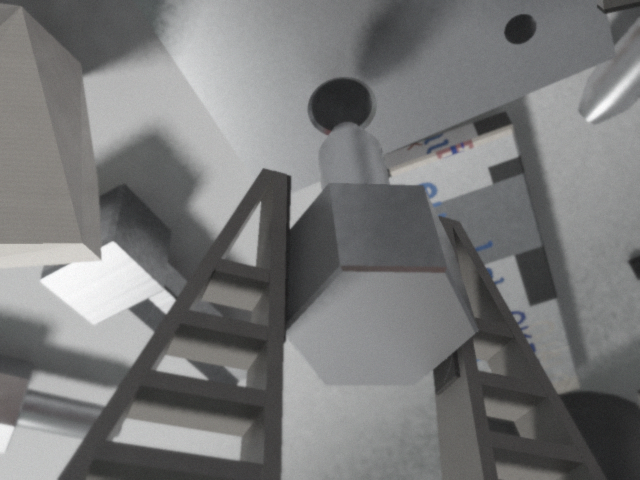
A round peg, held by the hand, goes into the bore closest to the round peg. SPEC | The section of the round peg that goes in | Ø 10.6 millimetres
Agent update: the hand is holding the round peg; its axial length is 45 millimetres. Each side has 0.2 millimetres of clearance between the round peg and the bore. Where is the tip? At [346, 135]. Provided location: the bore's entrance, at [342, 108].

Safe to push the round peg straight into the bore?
Yes. It's lined up and straight, so push it straight in.
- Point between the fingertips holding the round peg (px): [358, 207]
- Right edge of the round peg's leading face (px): [361, 132]
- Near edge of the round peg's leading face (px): [344, 122]
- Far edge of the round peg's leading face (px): [348, 147]
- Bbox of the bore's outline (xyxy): [311, 80, 372, 134]
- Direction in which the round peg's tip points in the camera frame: [-0.07, -0.66, 0.75]
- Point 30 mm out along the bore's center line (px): [360, 213]
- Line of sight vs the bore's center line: 31°
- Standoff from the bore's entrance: 0.9 cm
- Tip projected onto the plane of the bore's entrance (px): [341, 107]
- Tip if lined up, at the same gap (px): [347, 135]
